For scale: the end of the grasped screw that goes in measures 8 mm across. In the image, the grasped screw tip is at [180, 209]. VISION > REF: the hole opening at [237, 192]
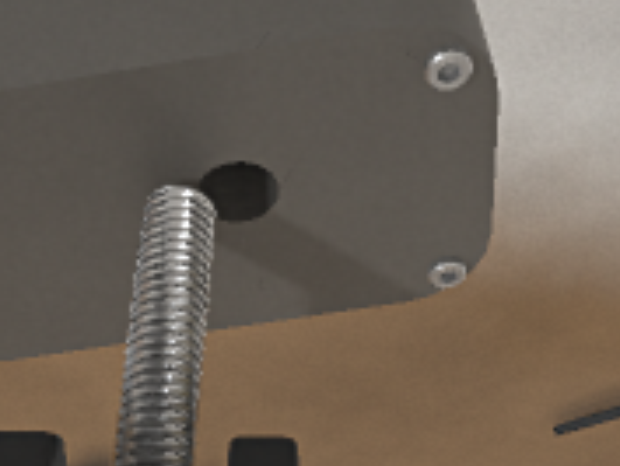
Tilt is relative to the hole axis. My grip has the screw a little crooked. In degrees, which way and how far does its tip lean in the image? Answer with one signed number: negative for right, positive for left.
-6°
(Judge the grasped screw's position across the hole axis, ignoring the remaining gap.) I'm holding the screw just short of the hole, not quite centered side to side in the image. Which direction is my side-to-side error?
Leftward.
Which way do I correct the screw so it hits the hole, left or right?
right
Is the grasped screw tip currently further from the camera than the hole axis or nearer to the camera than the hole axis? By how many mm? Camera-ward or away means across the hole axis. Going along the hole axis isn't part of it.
nearer, 0.6 mm
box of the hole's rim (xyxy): [196, 161, 279, 222]
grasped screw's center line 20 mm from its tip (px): [164, 355]
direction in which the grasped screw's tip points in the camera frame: [0.02, -0.84, 0.54]
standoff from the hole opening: 2.6 mm
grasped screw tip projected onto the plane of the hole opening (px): [179, 192]
